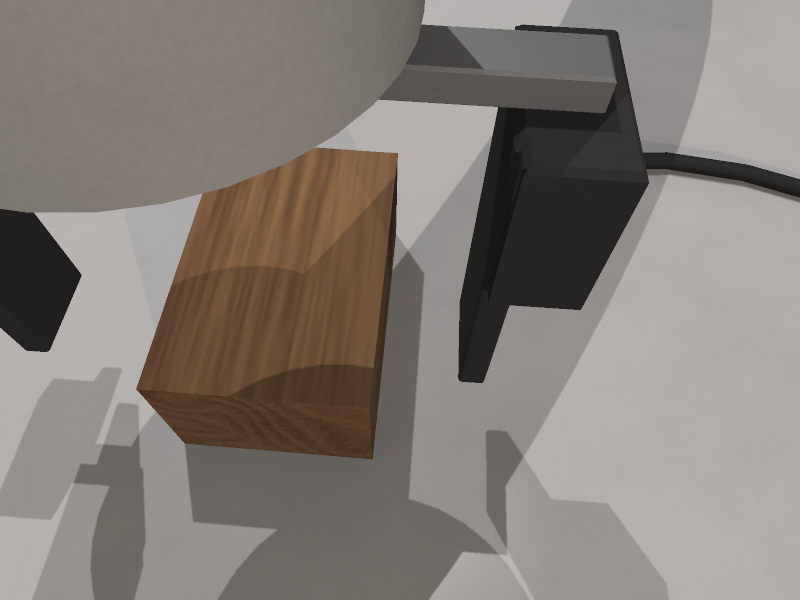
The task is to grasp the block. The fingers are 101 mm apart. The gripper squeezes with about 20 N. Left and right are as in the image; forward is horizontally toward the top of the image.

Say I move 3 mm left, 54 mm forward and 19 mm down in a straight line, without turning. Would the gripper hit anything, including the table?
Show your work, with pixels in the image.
Path of the gripper's tip: (262, 327) to (284, 213)
Height above the table: 40 mm to 20 mm
Nothing is in the way.
Answer: No
